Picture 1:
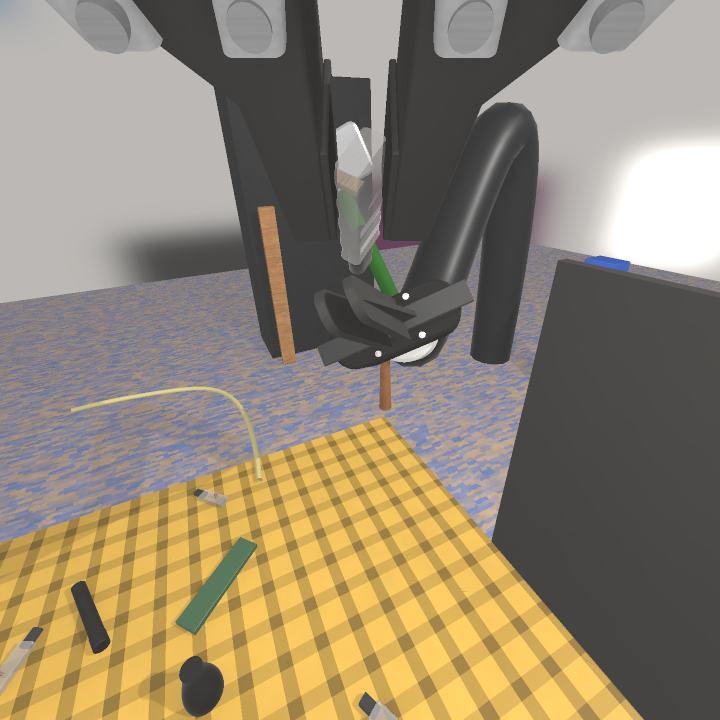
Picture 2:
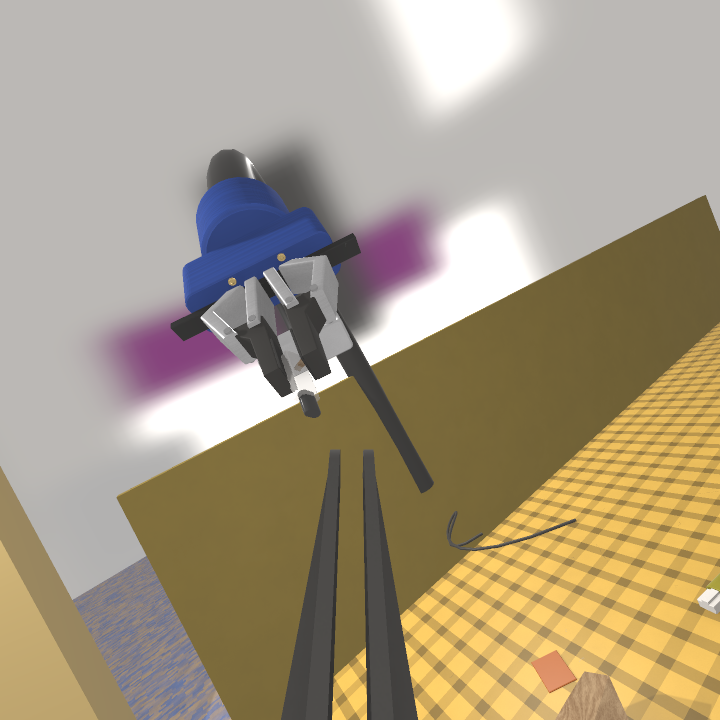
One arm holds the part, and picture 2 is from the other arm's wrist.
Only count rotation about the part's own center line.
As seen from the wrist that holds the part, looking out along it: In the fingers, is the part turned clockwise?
Yes

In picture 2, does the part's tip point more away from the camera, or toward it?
Toward

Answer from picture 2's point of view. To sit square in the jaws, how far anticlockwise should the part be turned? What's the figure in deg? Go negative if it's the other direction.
-31

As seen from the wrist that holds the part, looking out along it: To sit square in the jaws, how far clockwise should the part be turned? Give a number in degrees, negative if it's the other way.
-31
